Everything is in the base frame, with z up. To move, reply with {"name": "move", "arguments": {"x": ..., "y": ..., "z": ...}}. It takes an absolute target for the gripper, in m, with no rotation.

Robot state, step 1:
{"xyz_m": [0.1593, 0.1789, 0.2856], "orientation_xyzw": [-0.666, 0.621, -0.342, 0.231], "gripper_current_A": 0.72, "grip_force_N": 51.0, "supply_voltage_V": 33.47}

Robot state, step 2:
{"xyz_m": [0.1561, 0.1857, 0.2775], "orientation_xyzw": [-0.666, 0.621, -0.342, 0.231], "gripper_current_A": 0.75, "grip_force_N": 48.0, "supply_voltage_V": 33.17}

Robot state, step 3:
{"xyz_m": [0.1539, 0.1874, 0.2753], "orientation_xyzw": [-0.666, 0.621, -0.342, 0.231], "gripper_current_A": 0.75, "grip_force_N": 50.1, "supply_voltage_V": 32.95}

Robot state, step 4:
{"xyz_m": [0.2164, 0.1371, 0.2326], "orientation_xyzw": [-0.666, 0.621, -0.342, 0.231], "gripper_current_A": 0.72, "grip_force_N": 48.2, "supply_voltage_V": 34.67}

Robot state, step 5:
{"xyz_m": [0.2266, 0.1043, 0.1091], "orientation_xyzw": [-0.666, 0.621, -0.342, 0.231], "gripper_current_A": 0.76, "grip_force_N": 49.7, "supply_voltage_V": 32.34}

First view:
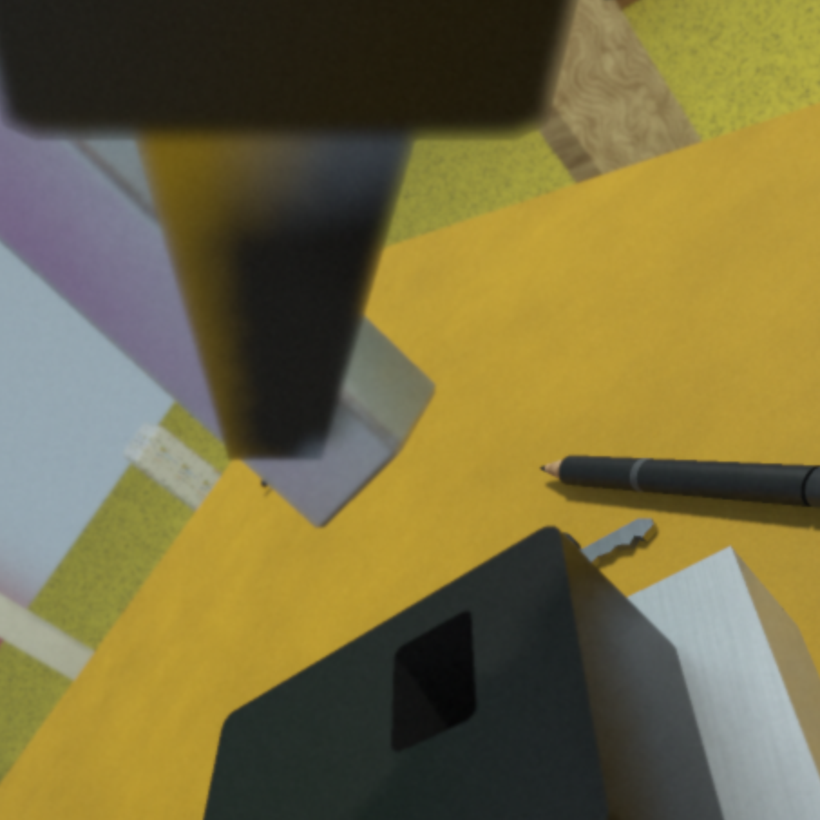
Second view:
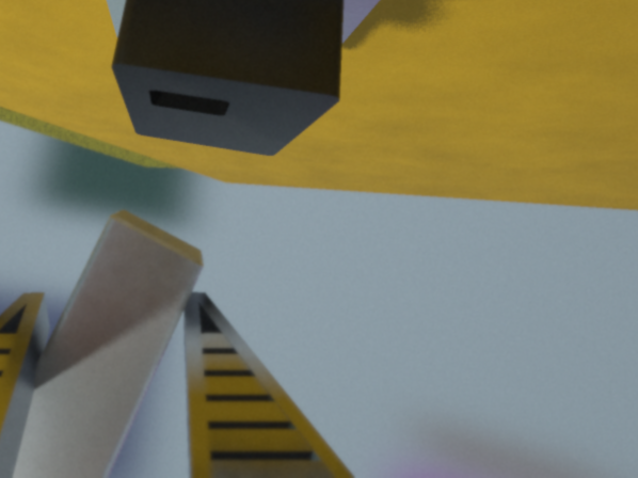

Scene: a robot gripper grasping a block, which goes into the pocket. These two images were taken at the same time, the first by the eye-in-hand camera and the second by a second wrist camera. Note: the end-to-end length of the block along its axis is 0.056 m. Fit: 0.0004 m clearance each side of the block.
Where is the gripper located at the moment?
[0.2266, 0.1043, 0.1091]

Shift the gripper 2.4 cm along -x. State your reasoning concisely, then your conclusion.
Now at [0.2266, 0.1043, 0.1091]
Move by [-0.0240, 0.0000, 0.0000]
x: 0.2266 - 0.0240 = 0.2026
y: 0.1043 + 0.0000 = 0.1043
z: 0.1091 + 0.0000 = 0.1091
Final answer: {"name": "move", "arguments": {"x": 0.2026, "y": 0.1043, "z": 0.1091}}
